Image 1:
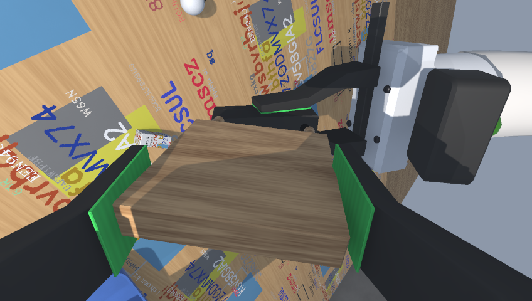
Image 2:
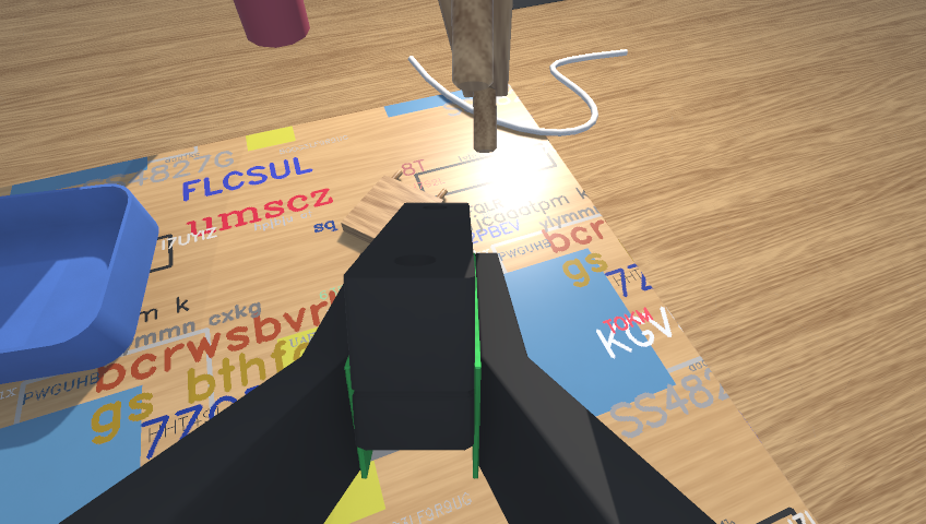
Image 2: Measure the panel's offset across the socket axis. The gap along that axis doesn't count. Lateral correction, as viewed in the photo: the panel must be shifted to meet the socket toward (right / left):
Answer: Left
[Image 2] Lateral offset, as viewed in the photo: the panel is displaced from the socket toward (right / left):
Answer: Right
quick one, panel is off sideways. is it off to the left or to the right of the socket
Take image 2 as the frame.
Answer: to the right
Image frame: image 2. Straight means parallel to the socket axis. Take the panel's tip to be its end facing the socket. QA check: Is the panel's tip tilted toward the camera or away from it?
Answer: The tip is tilted 12° toward the camera.
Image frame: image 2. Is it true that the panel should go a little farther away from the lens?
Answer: No
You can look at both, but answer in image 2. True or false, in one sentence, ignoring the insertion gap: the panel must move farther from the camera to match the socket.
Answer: False, it must not move farther from the camera.
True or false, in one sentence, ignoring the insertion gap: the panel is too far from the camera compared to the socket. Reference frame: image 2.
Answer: True, it is too far from the camera.
